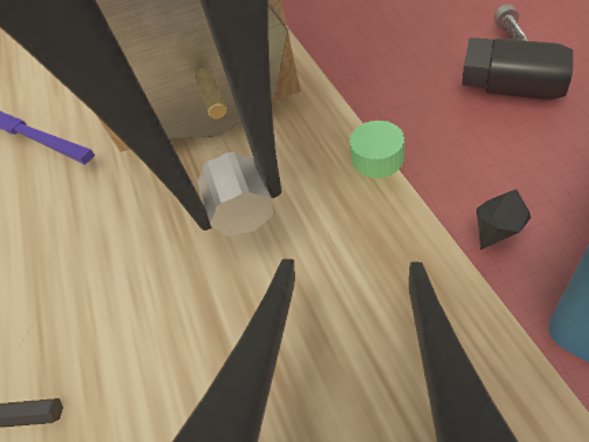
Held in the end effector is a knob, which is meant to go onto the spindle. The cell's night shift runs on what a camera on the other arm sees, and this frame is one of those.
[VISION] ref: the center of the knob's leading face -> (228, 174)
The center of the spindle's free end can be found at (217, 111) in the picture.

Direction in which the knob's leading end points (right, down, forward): [-0.40, -0.71, 0.58]
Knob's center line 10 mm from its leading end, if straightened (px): (236, 196)
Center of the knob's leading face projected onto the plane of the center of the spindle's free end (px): (206, 112)
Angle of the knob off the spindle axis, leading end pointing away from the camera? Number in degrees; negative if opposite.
-2
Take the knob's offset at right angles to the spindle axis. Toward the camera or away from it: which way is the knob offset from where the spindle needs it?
Toward
